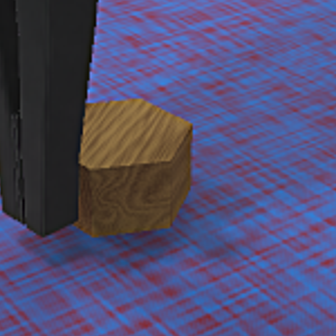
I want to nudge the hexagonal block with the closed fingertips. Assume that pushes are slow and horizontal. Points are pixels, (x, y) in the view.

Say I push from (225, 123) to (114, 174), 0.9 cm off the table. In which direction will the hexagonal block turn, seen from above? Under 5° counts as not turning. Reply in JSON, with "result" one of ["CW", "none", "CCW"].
{"result": "none"}
